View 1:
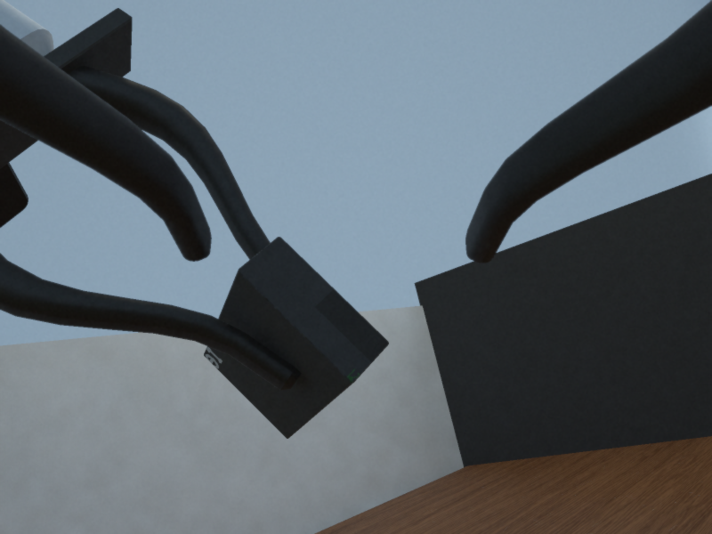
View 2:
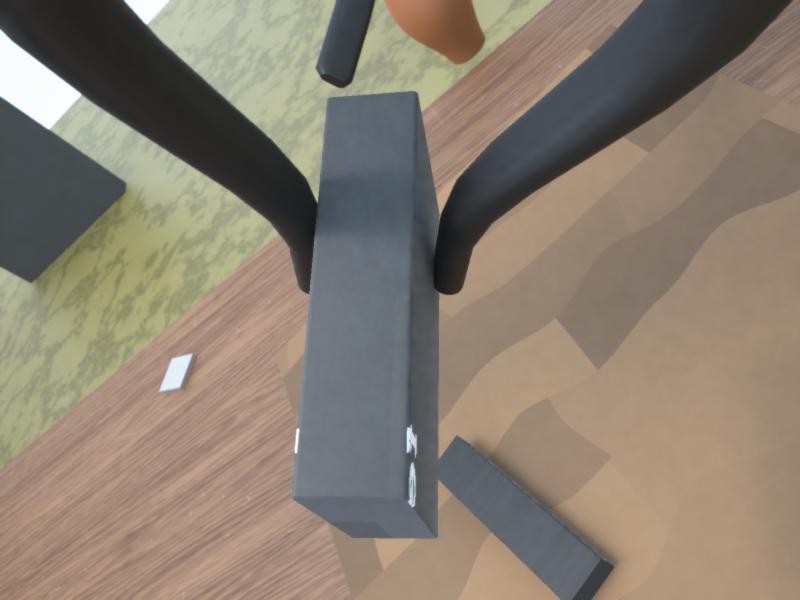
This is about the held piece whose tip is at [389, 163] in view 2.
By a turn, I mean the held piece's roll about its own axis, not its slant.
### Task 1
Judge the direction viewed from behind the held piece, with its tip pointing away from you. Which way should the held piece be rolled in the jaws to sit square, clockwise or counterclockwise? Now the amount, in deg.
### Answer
10° clockwise

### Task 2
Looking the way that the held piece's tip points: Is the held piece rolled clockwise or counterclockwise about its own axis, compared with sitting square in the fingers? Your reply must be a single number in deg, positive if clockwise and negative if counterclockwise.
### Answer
-10
